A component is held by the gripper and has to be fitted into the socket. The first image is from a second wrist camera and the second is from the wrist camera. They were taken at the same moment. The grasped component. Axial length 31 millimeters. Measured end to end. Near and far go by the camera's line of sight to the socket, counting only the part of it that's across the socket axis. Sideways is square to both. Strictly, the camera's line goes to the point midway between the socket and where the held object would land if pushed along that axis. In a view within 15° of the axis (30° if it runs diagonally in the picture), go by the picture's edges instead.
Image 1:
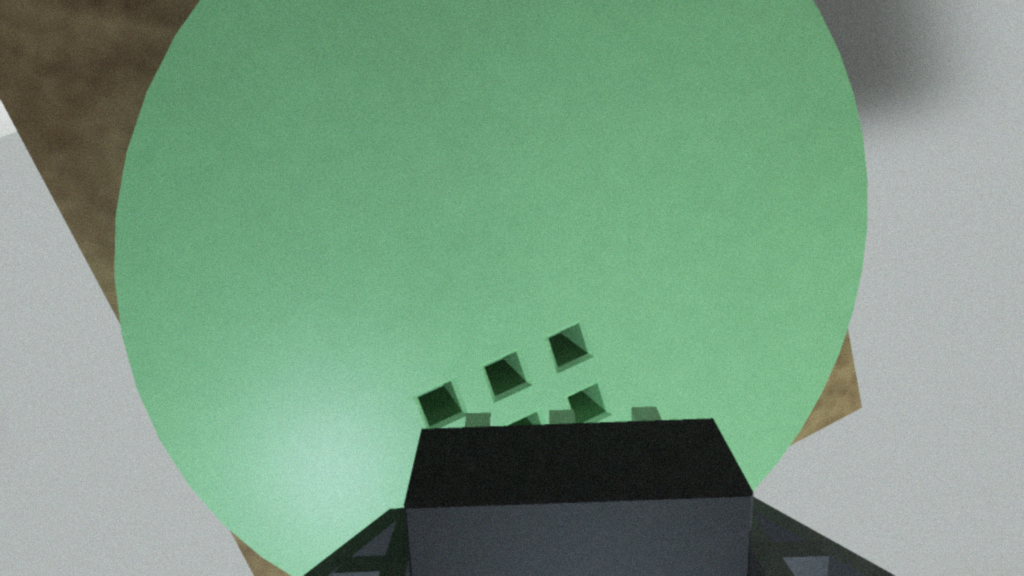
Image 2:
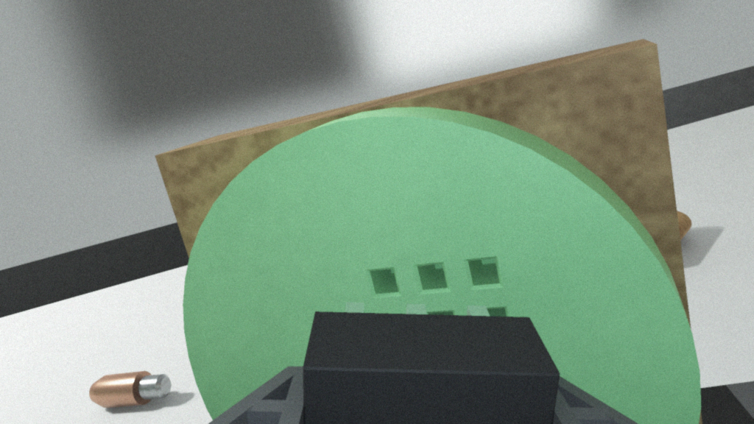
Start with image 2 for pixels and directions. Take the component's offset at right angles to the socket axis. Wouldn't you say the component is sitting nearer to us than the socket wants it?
Yes

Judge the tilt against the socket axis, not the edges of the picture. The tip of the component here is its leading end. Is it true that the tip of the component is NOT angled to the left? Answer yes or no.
no

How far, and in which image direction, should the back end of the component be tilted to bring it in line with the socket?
17° to the left

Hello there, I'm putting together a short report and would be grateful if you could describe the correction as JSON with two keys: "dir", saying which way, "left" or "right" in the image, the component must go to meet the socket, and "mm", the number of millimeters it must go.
{"dir": "right", "mm": 0.6}

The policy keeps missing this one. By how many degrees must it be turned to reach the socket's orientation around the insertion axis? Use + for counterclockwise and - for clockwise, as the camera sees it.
16°

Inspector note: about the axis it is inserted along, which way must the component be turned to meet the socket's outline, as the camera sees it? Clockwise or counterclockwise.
counterclockwise

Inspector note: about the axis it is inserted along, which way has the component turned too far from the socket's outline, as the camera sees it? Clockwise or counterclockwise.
clockwise

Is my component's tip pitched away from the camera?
Yes.
